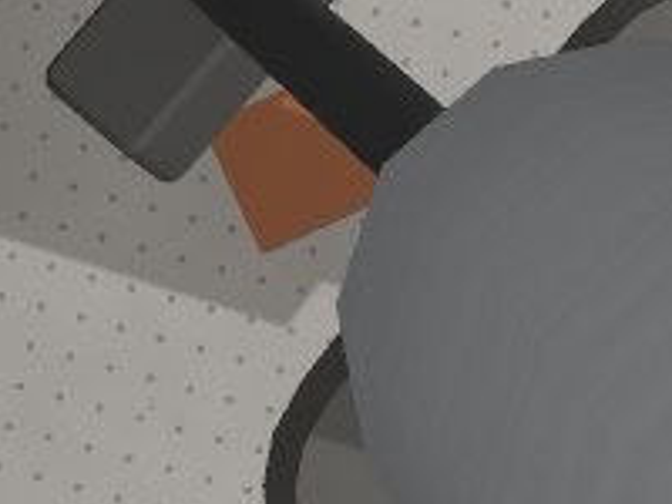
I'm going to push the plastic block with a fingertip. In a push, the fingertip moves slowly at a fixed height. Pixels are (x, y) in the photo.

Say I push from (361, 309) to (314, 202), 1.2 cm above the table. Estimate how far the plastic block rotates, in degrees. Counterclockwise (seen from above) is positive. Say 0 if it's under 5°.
0
